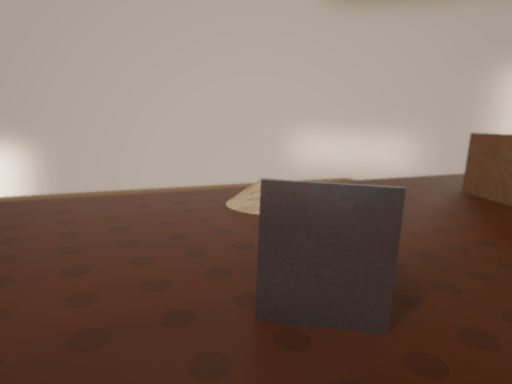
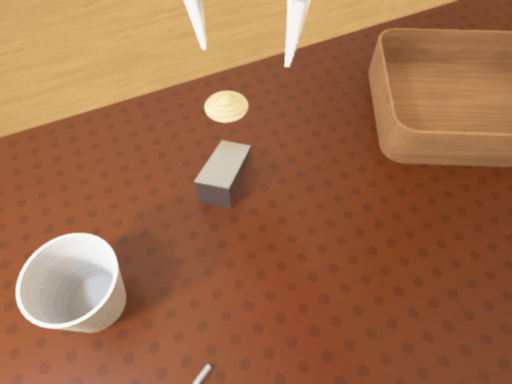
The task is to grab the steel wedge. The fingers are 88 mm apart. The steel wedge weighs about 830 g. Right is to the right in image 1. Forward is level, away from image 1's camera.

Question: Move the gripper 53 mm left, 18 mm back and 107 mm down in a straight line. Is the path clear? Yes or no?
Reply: Yes
